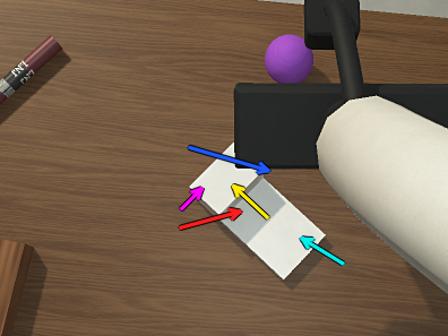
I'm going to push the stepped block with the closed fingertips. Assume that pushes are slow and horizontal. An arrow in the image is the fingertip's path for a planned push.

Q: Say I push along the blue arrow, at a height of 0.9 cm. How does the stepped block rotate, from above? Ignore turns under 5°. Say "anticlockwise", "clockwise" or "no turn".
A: clockwise
